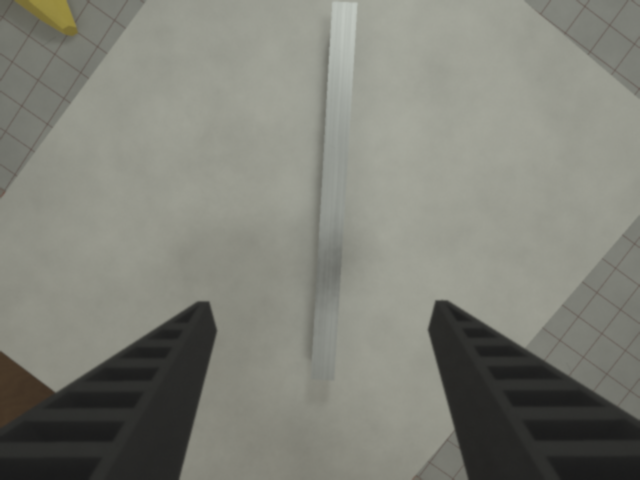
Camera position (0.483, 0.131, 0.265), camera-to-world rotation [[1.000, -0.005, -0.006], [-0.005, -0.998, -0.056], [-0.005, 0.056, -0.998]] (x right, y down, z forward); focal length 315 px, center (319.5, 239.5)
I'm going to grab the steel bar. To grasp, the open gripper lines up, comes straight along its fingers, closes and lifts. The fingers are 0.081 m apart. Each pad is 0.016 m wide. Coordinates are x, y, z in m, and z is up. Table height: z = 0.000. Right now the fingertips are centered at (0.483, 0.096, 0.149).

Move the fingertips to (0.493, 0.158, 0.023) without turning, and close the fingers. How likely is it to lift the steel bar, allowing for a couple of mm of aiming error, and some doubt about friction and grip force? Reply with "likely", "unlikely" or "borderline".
likely

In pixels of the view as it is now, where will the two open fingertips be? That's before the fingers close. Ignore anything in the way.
(280, 186) and (387, 185)

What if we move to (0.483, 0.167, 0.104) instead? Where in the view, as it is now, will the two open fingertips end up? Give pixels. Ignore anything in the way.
(241, 150) and (401, 149)

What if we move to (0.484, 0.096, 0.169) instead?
(192, 335) and (455, 334)

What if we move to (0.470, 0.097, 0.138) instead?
(189, 305) and (387, 304)

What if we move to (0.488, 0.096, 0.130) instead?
(239, 303) and (426, 302)

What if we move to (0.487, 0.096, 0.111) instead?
(248, 293) and (412, 292)

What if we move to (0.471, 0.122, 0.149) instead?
(177, 245) and (397, 244)

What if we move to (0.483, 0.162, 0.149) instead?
(209, 134) and (433, 133)

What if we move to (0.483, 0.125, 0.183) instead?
(166, 245) and (477, 243)
